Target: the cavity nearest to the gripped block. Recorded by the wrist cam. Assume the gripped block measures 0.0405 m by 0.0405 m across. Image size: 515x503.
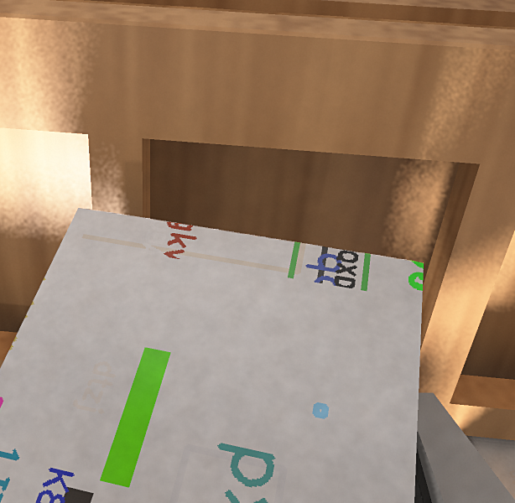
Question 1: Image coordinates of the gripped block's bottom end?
(240, 325)
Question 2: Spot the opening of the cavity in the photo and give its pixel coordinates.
(288, 283)
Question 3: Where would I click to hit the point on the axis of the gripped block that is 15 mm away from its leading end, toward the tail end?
(217, 422)
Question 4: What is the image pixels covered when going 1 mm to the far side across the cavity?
5.3
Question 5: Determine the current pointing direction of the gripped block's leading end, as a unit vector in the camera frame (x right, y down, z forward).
[0.24, -0.75, 0.61]
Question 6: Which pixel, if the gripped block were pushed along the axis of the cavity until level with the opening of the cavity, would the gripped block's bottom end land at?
(243, 281)
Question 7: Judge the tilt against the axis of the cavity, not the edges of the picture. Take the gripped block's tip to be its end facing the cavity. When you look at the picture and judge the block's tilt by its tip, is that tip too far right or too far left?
The tip is too far right.
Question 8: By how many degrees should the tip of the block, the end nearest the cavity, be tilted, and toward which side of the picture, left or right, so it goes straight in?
9° to the left
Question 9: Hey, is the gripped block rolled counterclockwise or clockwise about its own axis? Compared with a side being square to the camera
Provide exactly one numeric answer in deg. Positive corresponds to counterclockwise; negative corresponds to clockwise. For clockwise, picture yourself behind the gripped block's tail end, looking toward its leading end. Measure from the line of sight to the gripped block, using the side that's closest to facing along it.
6
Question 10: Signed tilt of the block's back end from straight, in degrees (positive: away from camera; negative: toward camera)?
+15°
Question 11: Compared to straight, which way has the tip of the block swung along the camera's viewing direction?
Toward the camera
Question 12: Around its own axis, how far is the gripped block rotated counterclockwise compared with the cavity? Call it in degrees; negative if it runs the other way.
2
